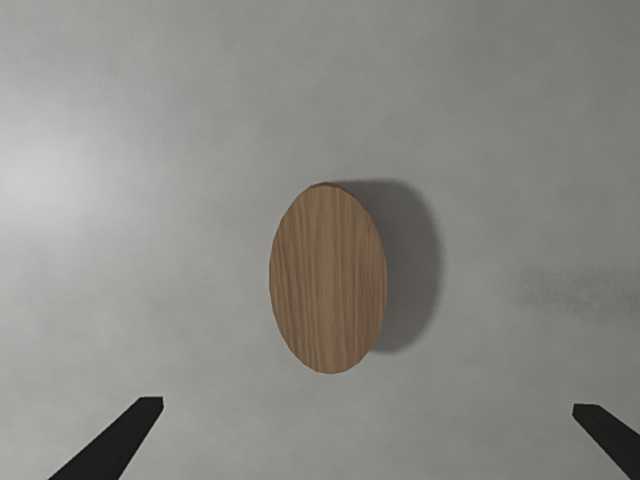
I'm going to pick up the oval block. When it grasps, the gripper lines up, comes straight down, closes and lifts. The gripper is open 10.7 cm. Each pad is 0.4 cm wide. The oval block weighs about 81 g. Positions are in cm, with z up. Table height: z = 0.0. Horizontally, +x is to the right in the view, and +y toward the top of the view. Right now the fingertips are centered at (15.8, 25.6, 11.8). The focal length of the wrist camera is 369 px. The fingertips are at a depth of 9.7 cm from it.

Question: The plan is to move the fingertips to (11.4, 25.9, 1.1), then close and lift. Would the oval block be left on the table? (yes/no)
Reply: yes

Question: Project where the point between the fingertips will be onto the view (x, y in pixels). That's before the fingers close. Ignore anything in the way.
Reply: (265, 270)

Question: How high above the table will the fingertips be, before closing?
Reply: 1.1 cm

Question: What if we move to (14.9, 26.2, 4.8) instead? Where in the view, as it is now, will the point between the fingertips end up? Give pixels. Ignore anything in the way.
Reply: (330, 290)

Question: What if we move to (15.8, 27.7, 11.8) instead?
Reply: (367, 331)

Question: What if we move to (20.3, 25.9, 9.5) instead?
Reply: (497, 352)

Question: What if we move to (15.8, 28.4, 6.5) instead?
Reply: (354, 252)
